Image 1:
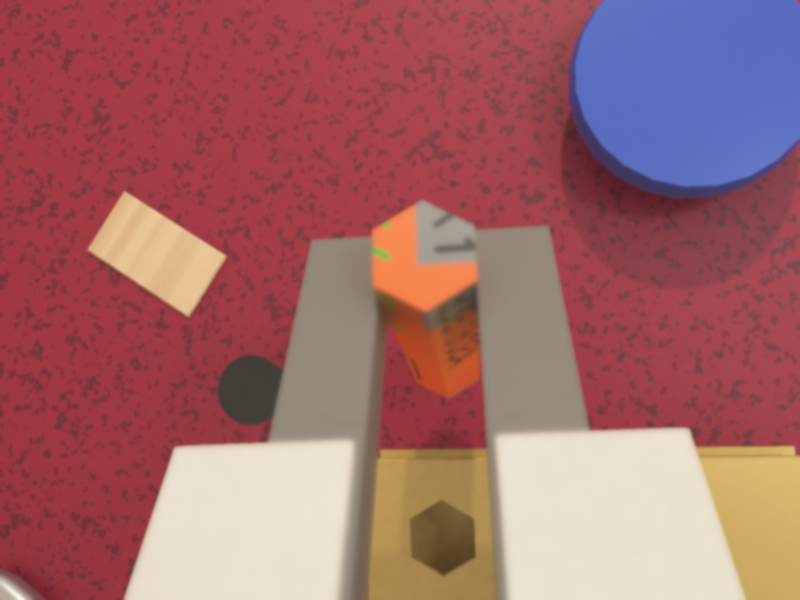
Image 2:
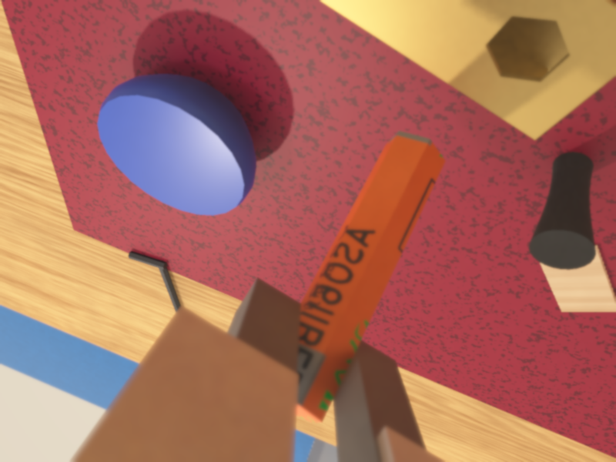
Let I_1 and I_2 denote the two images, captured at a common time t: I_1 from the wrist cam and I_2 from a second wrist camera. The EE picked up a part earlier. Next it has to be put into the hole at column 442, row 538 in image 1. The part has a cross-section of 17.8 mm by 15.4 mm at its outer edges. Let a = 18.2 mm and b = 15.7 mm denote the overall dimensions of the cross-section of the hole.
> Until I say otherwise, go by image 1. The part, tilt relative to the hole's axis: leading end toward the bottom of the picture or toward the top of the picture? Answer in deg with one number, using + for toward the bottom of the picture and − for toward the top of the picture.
11
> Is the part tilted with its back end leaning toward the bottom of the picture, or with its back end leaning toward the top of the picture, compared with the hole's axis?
up
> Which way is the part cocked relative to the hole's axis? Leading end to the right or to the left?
left
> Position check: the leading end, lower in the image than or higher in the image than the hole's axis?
higher
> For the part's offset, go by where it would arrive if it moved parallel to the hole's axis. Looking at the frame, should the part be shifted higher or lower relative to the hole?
Lower
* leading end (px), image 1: (447, 363)
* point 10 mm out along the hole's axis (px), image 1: (438, 547)
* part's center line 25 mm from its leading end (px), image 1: (441, 338)
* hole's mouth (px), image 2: (526, 50)
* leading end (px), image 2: (415, 152)
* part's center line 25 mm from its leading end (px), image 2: (379, 223)
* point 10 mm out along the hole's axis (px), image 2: (520, 77)
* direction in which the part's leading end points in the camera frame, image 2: [0.45, -0.80, 0.40]
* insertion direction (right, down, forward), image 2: [0.35, -0.74, 0.57]
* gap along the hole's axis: 2 mm
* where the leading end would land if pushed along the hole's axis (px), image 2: (416, 148)
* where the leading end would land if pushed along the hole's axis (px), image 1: (447, 363)
